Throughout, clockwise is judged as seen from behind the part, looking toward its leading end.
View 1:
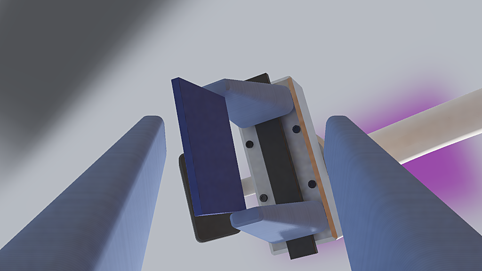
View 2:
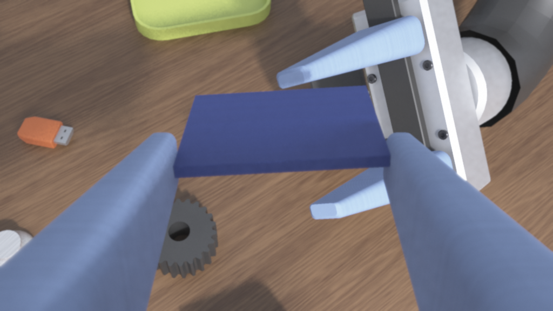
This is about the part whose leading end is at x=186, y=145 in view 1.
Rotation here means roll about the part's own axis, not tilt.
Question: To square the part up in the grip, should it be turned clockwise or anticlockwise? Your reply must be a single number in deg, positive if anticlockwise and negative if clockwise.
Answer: -4
